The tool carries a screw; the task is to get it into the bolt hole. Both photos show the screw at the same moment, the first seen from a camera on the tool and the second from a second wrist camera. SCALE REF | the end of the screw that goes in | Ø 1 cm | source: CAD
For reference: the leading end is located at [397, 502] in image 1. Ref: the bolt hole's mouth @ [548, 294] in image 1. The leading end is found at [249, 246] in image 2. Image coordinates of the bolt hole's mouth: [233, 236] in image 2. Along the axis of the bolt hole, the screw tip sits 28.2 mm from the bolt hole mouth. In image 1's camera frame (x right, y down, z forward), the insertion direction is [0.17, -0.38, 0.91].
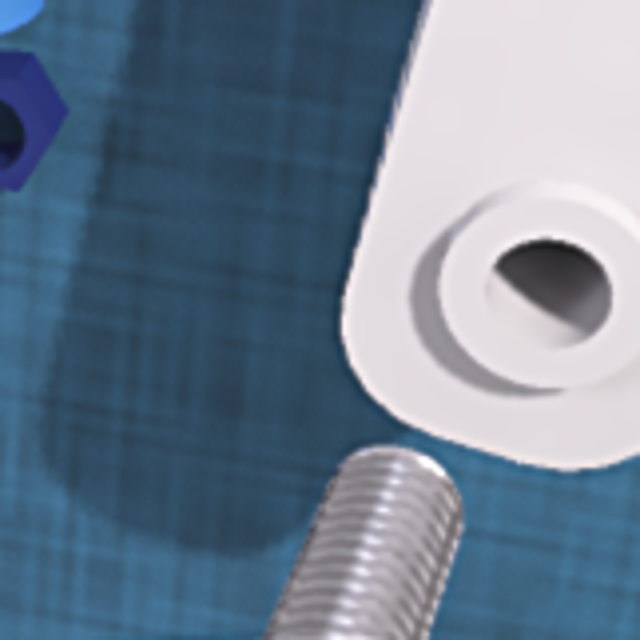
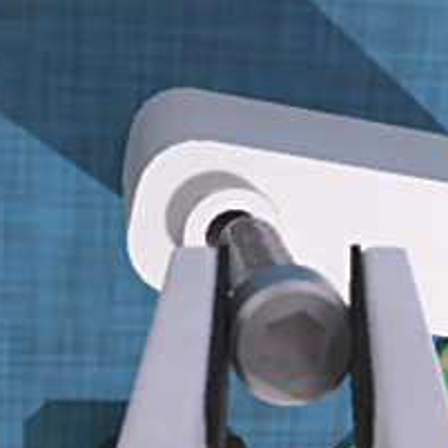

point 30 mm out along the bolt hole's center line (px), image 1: [527, 524]
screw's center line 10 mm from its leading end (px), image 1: [362, 593]
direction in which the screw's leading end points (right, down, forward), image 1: [0.28, -0.37, 0.89]
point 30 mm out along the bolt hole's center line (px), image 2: [255, 305]
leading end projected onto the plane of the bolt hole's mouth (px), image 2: [229, 187]
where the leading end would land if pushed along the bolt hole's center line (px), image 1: [436, 290]
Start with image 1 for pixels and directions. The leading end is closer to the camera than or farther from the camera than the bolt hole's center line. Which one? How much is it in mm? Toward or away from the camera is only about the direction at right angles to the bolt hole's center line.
1.3 mm farther
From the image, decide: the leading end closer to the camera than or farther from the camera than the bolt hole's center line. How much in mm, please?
1.3 mm farther
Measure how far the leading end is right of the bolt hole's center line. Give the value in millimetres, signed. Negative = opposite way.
-9.1
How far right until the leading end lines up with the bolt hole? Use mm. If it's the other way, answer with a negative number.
9.1
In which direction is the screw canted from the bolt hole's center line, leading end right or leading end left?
right
